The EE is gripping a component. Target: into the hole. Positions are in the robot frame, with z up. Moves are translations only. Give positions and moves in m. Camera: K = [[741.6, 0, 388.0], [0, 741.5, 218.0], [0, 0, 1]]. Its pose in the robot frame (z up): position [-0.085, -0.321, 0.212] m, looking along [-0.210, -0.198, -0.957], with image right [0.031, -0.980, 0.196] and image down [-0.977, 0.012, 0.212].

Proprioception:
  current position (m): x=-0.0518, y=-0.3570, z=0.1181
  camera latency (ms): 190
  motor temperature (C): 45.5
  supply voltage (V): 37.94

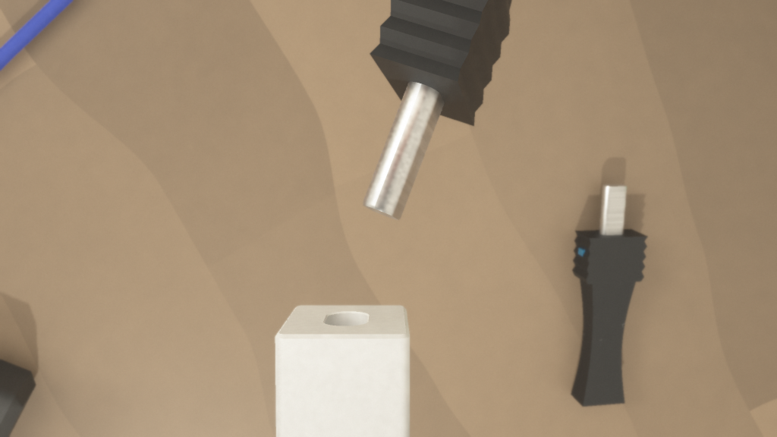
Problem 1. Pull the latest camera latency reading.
190 ms
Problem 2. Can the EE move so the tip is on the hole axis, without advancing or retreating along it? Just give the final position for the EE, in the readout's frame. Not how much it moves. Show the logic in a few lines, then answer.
Now at x=-0.0518, y=-0.3570, z=0.1181
Move by x=-0.0001, y=0.0040, z=-0.0006
x: -0.0518 - 0.0001 = -0.0519
y: -0.3570 + 0.0040 = -0.3530
z: 0.1181 - 0.0006 = 0.1175
So: x=-0.0519, y=-0.3530, z=0.1175
